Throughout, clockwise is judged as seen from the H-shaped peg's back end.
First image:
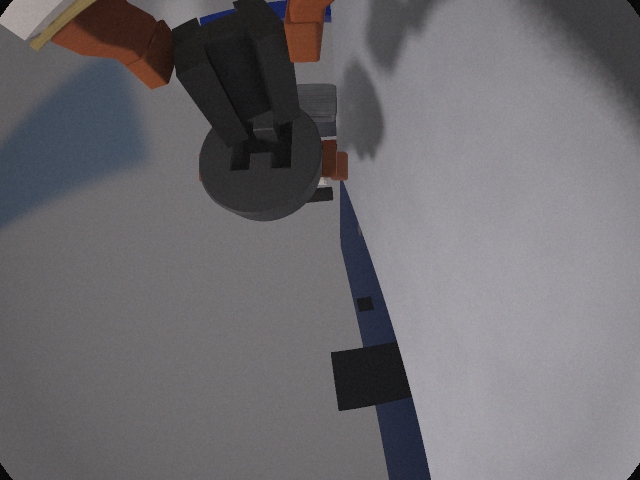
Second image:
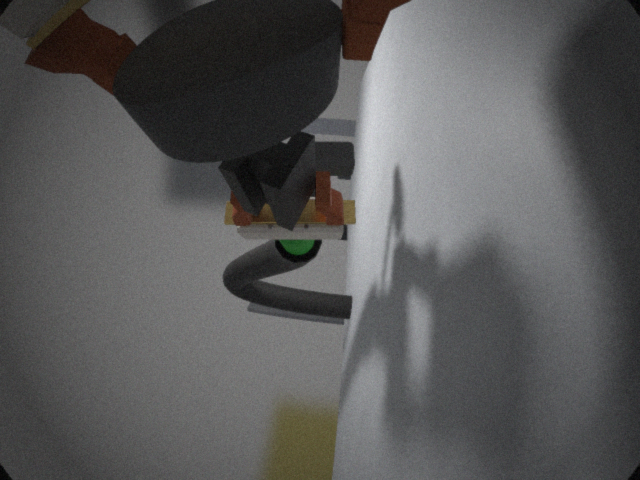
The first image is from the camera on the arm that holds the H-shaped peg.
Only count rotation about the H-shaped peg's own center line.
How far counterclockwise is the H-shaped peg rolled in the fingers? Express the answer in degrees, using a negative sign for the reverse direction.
24
